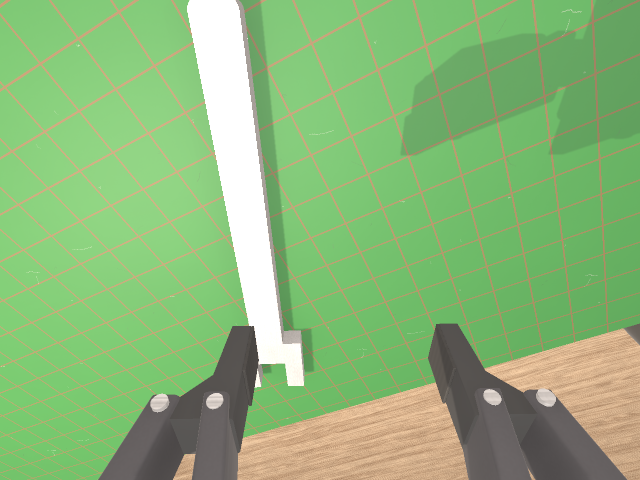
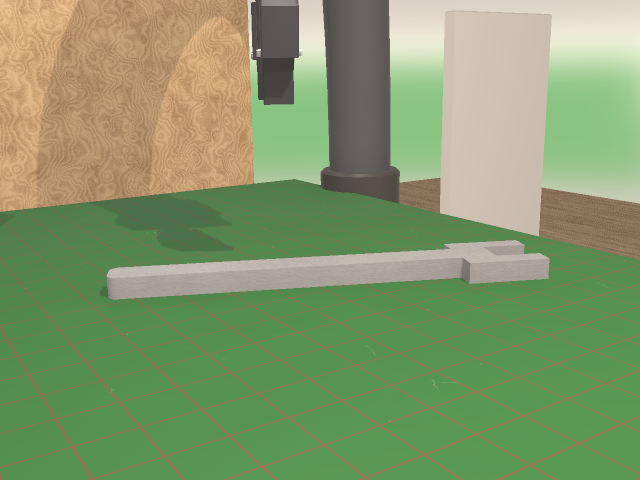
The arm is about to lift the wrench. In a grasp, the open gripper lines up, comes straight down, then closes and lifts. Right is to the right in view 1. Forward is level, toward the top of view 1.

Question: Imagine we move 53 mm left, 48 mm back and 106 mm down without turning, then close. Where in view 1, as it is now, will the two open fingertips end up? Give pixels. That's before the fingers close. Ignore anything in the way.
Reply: (206, 271) and (299, 270)

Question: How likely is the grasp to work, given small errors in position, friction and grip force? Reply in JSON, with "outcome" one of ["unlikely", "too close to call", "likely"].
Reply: {"outcome": "likely"}
